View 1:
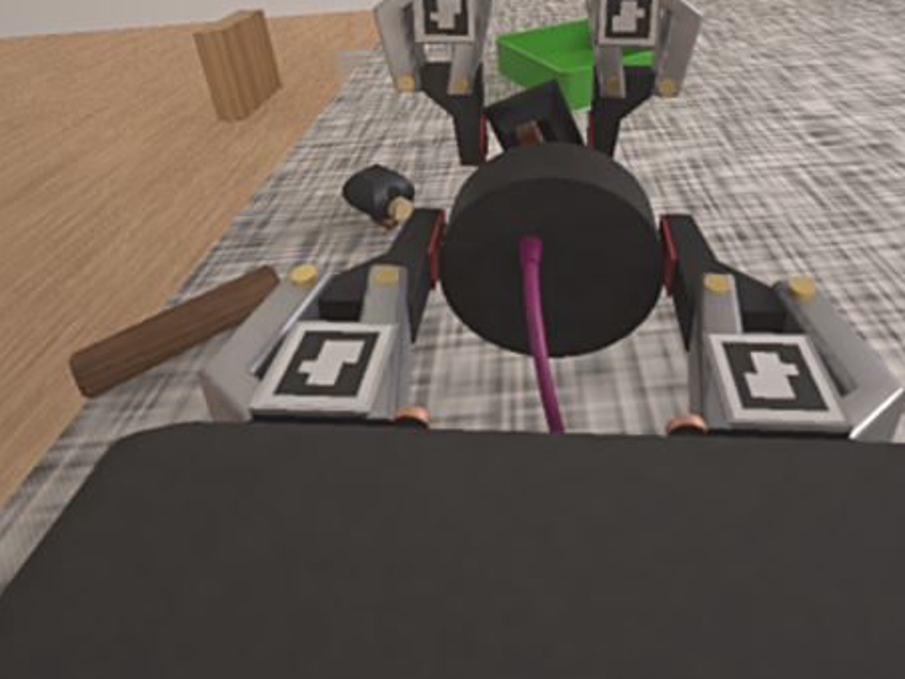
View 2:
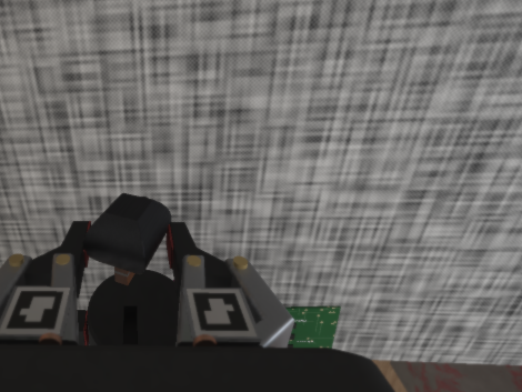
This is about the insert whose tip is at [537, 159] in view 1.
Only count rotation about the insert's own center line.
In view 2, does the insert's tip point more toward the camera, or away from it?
Away

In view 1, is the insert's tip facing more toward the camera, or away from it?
Toward

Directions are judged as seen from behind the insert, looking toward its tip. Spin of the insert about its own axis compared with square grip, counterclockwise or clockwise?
Clockwise
